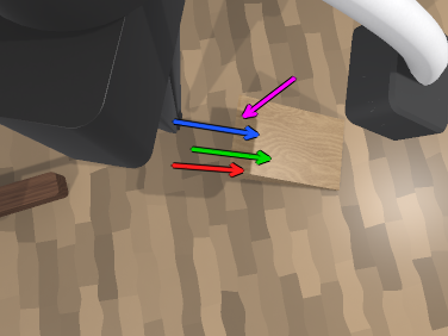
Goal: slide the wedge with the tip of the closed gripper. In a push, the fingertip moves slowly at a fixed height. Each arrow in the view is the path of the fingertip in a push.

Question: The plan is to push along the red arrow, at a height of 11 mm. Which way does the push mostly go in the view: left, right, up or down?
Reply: right

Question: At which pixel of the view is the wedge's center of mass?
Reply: (274, 143)

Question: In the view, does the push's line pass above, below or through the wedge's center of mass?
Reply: Below it

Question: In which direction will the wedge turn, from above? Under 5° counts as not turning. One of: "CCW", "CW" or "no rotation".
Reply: CCW
